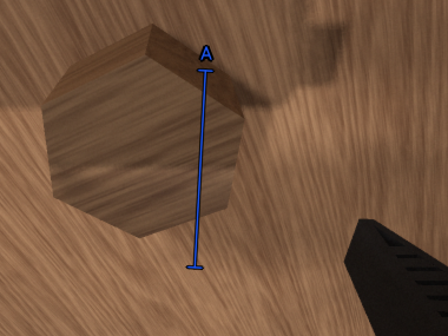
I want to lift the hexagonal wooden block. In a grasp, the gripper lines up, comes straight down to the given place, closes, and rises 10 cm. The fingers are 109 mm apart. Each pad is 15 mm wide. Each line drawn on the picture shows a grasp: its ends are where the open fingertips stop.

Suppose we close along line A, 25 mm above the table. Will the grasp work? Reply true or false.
false
